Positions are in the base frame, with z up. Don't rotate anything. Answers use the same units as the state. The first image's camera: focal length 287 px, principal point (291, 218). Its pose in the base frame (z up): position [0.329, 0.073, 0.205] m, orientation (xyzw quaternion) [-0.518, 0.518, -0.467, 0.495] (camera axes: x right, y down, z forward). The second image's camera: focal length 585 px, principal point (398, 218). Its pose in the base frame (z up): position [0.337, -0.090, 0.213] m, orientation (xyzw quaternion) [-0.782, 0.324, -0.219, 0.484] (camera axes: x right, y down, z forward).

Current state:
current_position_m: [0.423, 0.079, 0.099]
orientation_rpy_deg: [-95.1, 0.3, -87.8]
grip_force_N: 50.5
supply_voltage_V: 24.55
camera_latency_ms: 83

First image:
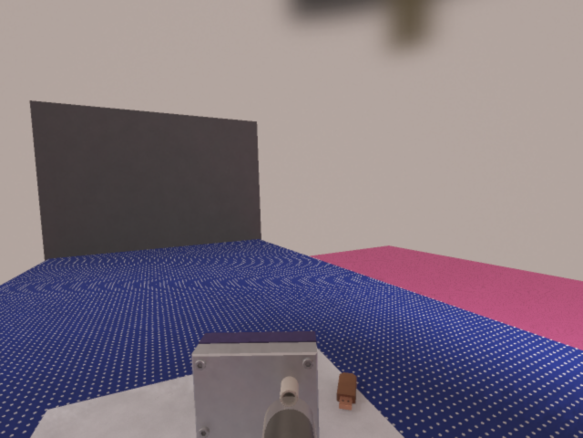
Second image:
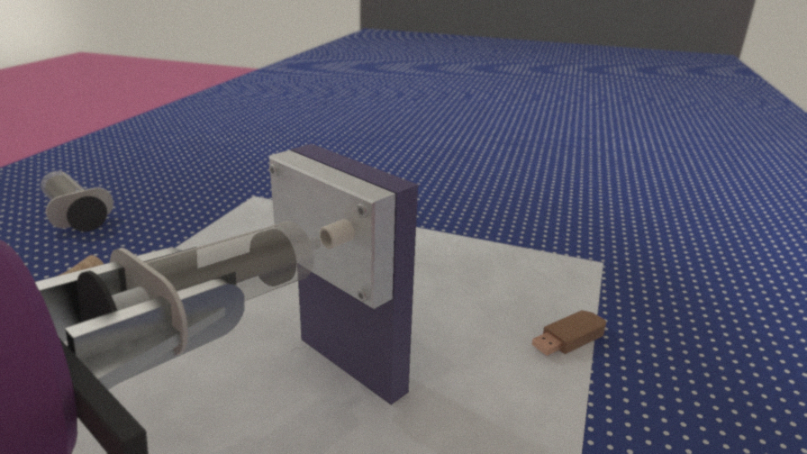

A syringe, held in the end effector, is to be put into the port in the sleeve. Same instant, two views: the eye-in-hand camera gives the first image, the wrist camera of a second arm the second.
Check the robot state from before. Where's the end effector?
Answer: [0.423, 0.079, 0.099]
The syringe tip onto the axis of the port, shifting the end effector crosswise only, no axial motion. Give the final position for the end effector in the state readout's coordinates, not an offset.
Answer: [0.423, 0.079, 0.099]
